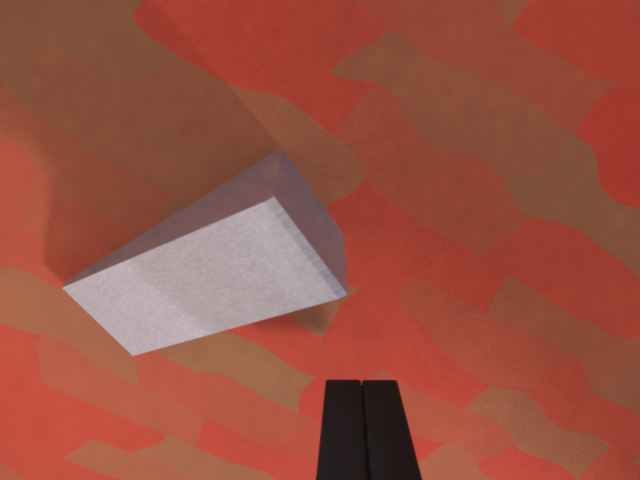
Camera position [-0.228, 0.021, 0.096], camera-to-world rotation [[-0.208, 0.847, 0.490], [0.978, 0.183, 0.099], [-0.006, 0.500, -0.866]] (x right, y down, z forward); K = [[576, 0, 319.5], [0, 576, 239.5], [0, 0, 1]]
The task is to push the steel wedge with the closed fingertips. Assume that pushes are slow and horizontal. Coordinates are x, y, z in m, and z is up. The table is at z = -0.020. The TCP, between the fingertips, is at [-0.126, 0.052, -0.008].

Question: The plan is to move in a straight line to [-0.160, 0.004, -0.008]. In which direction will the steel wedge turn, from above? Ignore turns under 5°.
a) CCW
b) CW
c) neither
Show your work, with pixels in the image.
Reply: The push goes from [360, 401] to [175, 252].
In the image, it goes mostly left.
The center of mass is at [224, 260]. Projected to the push's height, it's at [221, 270].
The push's line passes below the center of mass.
Pushing left, below the center of mass, turns it clockwise.
Answer: b

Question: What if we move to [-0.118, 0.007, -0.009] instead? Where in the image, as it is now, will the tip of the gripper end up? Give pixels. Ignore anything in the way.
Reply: [175, 391]

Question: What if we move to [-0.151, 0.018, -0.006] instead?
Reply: [234, 302]
